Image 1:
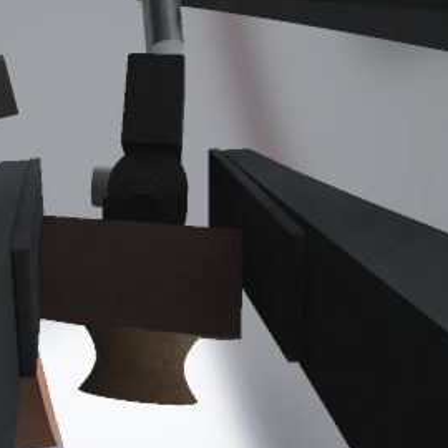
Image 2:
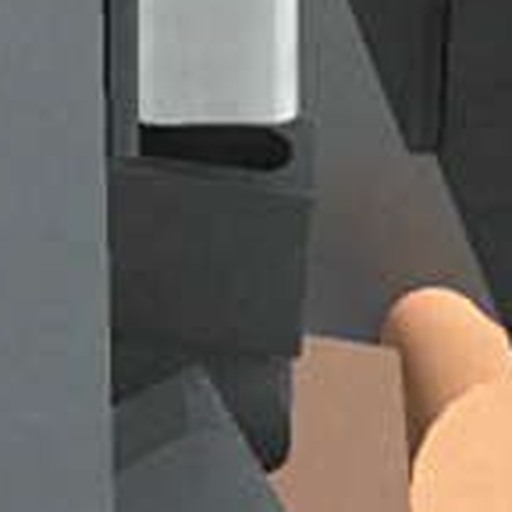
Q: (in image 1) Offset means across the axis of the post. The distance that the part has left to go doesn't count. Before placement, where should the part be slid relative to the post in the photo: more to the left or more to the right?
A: It should be slid more to the right.
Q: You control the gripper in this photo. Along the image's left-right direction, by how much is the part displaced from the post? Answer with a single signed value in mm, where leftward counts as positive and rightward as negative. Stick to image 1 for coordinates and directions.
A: +2 mm
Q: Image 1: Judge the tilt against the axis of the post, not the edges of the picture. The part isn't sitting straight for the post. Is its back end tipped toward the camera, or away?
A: Toward
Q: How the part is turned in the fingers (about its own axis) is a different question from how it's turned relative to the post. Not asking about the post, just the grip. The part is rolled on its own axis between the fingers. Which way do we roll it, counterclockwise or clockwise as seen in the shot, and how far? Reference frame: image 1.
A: Clockwise, 9°
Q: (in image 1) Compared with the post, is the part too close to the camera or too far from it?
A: Too close
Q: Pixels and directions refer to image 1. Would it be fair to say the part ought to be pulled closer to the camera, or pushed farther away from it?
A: pushed
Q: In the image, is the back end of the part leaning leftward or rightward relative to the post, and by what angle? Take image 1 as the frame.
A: Leftward, 8°
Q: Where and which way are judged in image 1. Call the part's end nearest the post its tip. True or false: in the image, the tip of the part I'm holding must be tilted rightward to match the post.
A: False
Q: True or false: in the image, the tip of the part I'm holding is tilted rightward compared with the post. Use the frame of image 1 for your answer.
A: True
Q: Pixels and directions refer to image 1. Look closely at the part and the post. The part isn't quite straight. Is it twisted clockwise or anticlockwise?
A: anticlockwise
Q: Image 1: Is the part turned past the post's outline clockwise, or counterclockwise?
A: counterclockwise
